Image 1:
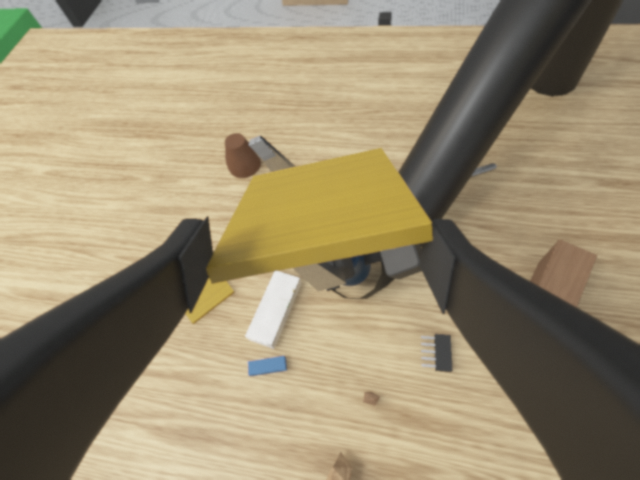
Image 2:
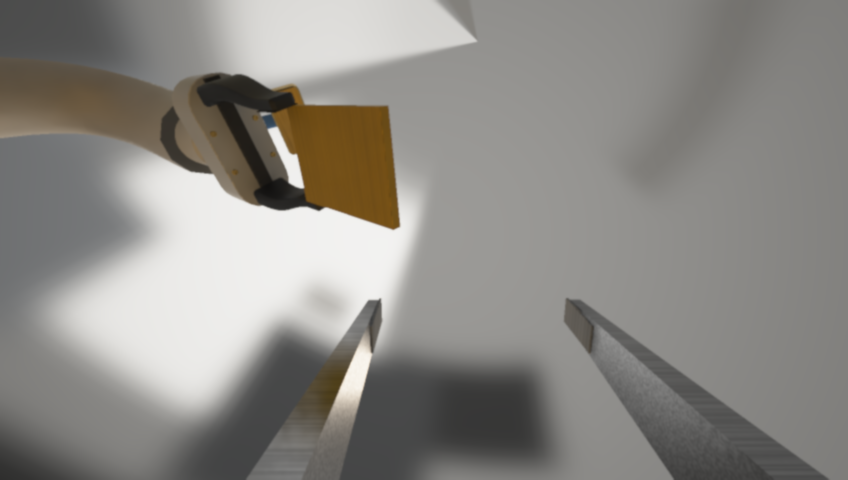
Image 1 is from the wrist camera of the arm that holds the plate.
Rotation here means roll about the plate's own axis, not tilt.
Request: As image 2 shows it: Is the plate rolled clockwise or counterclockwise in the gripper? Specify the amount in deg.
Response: clockwise, 13°
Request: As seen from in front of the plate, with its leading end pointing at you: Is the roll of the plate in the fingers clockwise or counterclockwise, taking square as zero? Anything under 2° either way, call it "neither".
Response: clockwise
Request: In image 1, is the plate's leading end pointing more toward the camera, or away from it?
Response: away
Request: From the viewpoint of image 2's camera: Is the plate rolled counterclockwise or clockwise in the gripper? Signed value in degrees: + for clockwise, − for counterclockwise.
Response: 13
